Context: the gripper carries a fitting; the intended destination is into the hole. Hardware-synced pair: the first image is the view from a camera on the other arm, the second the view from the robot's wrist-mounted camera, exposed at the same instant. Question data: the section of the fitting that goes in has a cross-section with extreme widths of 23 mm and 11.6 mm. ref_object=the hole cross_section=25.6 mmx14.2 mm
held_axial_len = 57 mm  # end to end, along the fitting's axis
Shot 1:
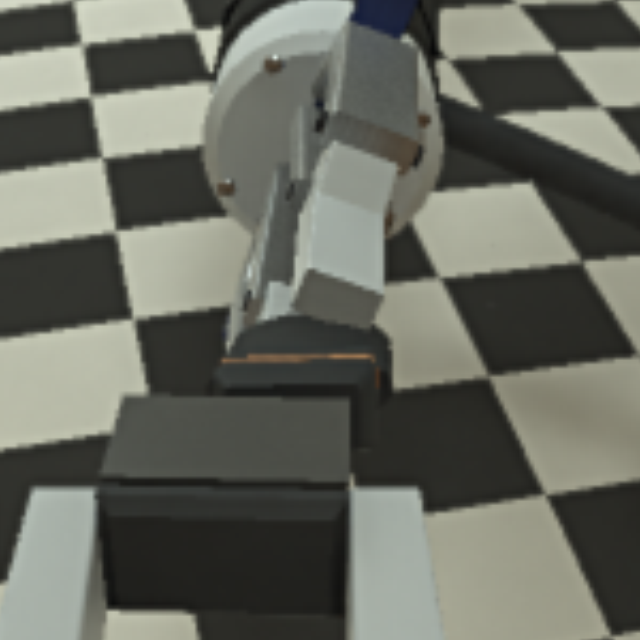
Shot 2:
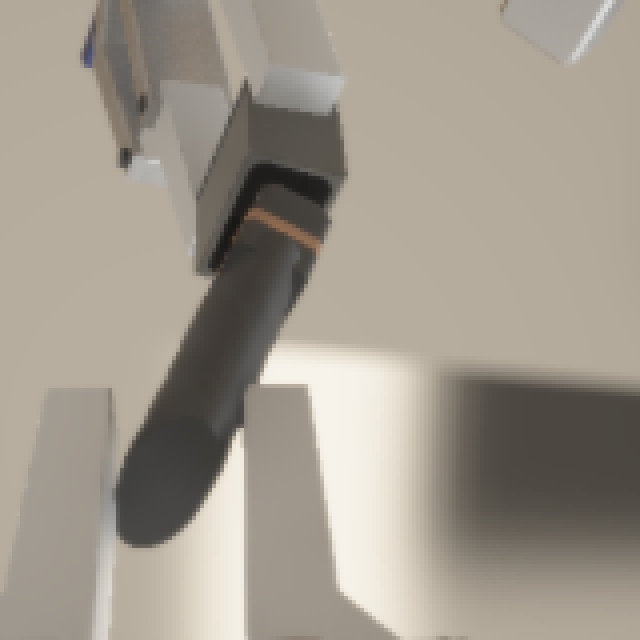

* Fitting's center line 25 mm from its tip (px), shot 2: (233, 332)
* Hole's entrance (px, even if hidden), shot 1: (236, 452)
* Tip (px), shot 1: (292, 418)
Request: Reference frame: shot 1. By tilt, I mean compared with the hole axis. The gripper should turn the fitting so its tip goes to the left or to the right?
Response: So the tip goes to the right.
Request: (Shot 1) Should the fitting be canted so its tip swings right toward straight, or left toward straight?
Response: Right
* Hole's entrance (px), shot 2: (268, 228)
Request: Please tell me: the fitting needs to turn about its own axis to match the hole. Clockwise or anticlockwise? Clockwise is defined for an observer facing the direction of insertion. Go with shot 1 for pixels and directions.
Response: Anticlockwise
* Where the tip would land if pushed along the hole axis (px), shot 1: (288, 463)
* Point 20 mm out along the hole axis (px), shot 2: (272, 310)
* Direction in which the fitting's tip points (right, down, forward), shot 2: [0.28, -0.64, 0.71]
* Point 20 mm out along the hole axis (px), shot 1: (247, 376)
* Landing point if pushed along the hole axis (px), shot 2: (273, 195)
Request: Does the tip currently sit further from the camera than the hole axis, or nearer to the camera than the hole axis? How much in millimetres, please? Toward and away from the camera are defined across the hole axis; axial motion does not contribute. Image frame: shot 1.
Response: 0.9 mm further
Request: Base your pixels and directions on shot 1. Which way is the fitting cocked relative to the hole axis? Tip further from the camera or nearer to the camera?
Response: Nearer
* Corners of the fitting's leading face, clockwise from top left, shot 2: (272, 181), (327, 210), (278, 295), (226, 268)
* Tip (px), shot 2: (275, 240)
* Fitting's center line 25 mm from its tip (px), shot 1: (302, 379)
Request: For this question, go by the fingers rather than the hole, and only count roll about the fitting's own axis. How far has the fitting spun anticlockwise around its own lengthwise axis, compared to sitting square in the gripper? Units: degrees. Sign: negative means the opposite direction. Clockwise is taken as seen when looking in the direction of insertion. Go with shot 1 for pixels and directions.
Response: -24
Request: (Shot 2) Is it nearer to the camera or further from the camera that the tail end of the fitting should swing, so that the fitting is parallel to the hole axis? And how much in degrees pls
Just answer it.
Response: 8 deg further
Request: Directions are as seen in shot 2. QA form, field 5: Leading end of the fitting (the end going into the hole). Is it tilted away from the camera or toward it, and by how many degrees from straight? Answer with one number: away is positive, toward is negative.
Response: 8°
